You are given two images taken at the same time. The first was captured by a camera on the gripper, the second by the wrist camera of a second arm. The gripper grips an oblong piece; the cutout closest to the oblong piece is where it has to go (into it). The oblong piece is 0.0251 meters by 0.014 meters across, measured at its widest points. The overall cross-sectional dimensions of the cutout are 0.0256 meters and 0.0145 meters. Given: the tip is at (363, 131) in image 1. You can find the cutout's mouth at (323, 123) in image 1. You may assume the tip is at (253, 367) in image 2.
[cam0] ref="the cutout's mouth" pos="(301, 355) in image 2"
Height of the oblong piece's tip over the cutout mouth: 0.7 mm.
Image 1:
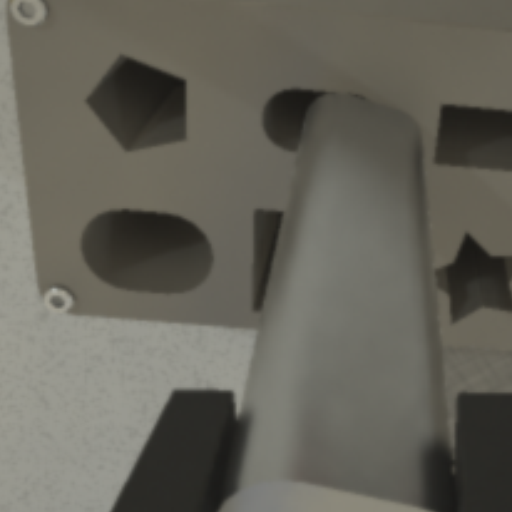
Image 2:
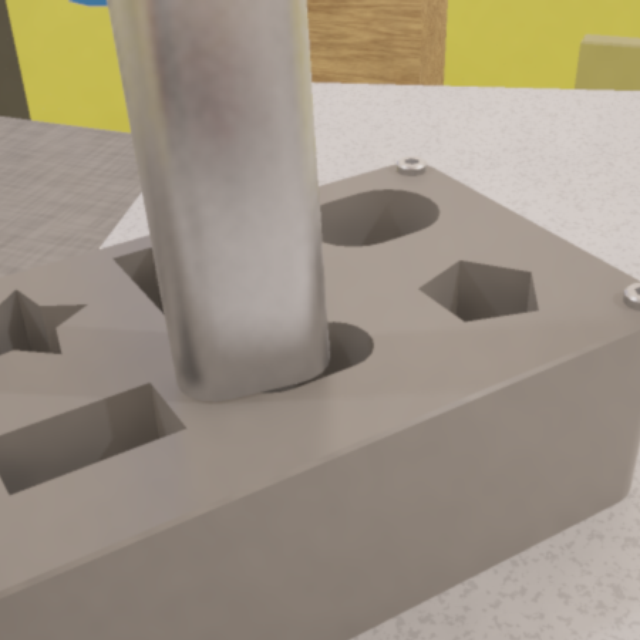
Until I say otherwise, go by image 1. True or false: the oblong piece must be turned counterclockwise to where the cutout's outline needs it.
True

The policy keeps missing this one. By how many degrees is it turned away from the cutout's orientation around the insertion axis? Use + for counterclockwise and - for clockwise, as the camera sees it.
-13°

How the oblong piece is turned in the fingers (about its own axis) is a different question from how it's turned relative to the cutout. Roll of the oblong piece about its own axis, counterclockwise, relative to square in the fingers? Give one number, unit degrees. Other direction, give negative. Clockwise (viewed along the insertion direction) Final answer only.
-19

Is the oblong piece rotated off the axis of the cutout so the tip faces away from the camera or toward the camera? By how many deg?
1 degree toward

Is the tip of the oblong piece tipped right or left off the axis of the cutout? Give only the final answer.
left
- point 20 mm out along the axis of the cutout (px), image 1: (313, 165)
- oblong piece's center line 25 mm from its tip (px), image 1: (360, 189)
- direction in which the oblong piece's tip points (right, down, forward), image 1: [-0.03, -0.46, 0.89]
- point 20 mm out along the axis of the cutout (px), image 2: (296, 247)
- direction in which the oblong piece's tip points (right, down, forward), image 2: [0.07, 0.81, 0.58]
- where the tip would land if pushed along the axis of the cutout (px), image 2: (253, 370)
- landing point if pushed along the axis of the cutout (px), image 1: (364, 130)
